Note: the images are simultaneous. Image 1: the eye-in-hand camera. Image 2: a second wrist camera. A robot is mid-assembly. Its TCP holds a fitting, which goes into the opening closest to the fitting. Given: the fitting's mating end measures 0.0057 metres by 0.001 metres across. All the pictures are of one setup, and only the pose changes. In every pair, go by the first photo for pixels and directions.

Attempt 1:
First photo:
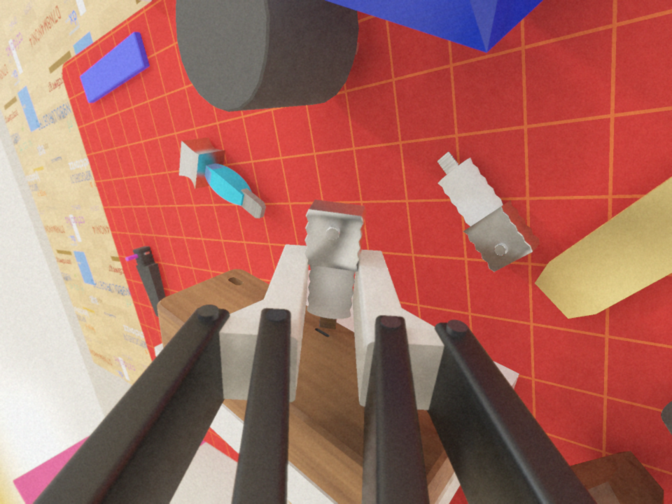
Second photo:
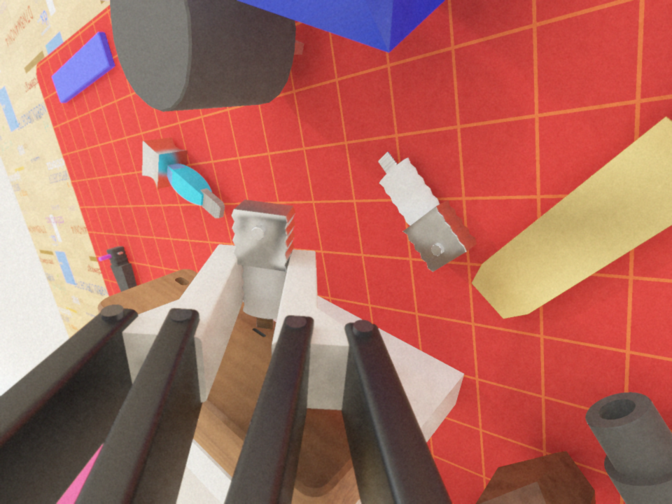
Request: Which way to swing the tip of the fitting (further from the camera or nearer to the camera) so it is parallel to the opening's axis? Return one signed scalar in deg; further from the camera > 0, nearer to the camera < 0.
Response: 0
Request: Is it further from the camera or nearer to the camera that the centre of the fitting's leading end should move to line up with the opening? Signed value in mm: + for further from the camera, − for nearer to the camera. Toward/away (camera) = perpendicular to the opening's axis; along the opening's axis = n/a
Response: -1.3
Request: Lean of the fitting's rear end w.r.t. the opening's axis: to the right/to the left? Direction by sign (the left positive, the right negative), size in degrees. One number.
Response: 0
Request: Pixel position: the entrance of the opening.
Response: [322, 332]
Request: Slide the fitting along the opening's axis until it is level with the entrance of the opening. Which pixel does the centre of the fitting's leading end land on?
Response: [327, 330]
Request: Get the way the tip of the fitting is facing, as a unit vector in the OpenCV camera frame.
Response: [-0.08, 0.89, 0.45]

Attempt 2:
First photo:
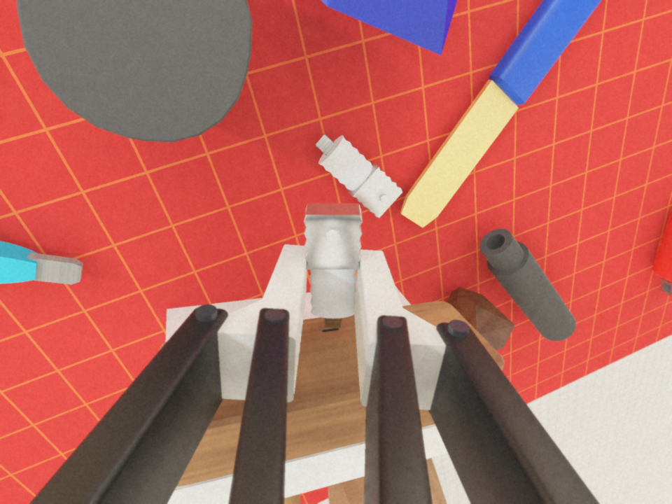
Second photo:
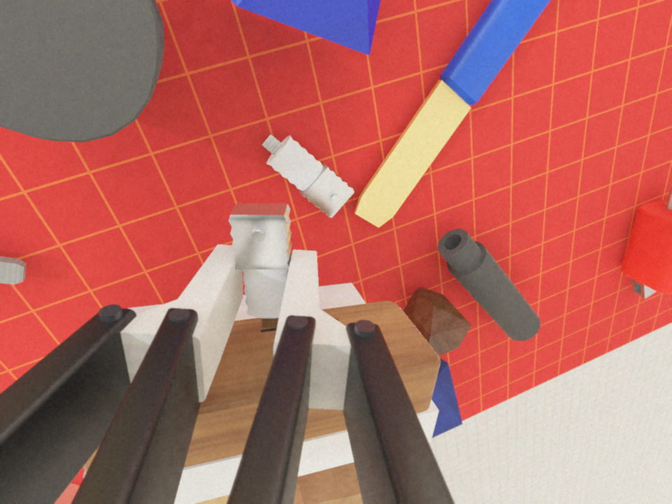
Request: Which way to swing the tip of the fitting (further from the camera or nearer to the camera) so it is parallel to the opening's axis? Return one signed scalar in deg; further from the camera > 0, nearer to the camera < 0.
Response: -2
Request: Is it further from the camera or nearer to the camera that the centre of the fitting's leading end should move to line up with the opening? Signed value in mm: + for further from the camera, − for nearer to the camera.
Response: 1.9
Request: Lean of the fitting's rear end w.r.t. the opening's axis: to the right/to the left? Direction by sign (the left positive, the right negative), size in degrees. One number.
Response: 4
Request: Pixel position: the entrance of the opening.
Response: [330, 330]
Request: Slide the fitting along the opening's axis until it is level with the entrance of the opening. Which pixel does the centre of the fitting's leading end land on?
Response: [332, 333]
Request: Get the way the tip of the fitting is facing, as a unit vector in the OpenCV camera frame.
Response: [-0.01, 0.88, 0.48]

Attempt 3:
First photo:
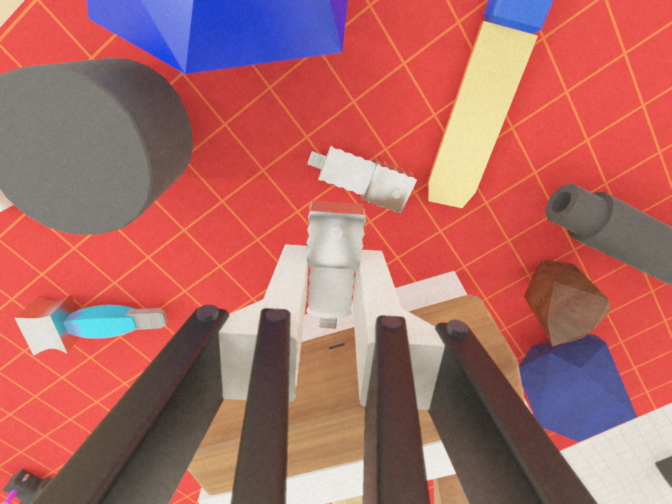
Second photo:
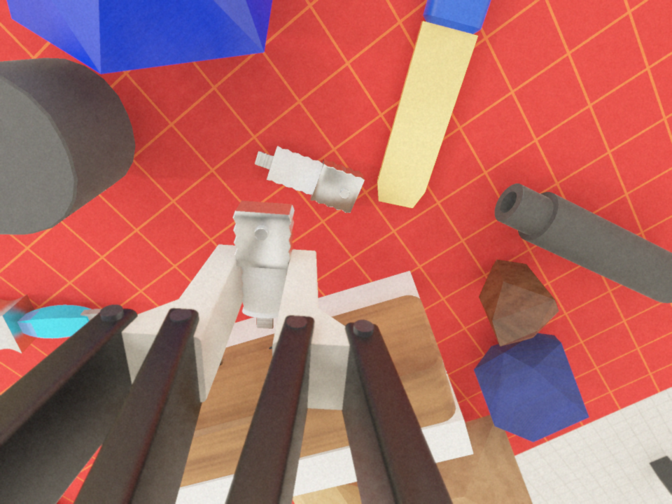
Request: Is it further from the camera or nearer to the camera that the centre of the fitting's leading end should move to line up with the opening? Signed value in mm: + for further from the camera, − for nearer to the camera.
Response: 1.9
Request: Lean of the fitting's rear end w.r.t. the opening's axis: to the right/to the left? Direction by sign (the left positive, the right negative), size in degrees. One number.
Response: -22
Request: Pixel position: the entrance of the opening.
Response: [336, 346]
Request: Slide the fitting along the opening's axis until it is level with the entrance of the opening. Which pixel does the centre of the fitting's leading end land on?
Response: [337, 349]
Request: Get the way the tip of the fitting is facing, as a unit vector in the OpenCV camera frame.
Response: [-0.08, 0.89, 0.45]

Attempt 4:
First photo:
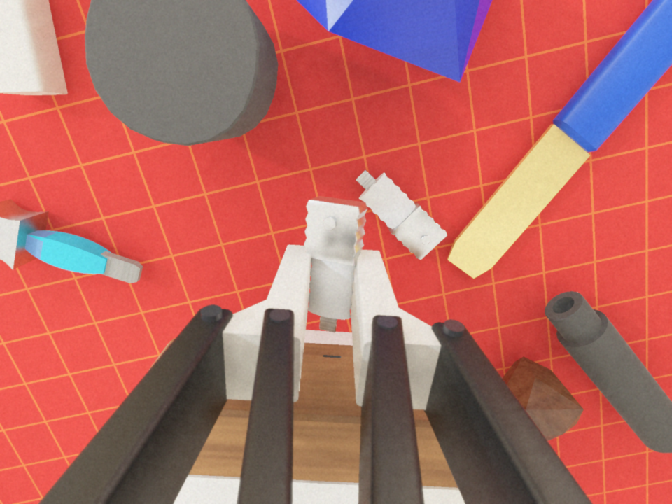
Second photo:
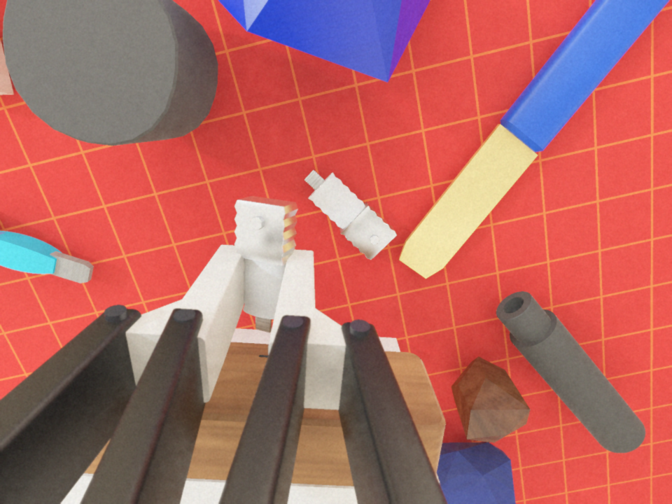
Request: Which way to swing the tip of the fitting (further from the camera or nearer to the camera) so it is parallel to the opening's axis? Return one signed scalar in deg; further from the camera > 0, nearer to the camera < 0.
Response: 0
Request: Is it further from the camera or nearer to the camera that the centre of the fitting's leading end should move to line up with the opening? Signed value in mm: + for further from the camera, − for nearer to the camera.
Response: -2.4
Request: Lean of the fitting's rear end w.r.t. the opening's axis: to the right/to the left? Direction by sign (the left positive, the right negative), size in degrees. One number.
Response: 0
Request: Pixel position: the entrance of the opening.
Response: [332, 356]
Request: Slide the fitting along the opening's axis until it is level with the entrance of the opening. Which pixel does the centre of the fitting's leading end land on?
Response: [325, 352]
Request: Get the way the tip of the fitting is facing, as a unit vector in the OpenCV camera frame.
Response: [-0.08, 0.95, 0.30]

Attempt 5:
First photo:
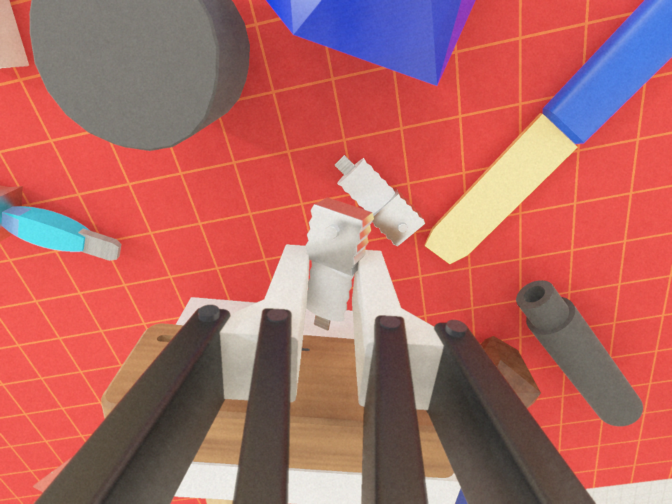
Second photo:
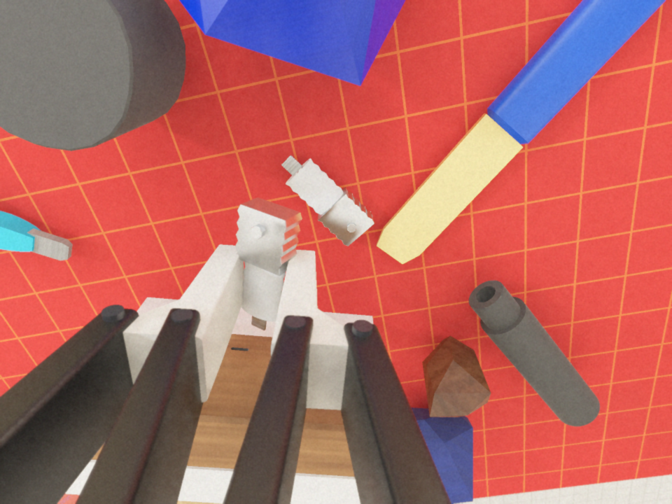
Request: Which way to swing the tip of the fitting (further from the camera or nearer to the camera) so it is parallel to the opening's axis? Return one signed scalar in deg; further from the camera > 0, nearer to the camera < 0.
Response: 0
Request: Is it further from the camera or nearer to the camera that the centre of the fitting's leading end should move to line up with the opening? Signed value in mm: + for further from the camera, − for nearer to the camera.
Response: -0.5
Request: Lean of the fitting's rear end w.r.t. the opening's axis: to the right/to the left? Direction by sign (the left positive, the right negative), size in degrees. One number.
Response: -4
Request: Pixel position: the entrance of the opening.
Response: [300, 349]
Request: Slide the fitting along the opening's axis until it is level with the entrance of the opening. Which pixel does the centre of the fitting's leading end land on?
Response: [318, 349]
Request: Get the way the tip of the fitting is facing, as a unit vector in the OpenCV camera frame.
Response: [-0.17, 0.88, 0.45]
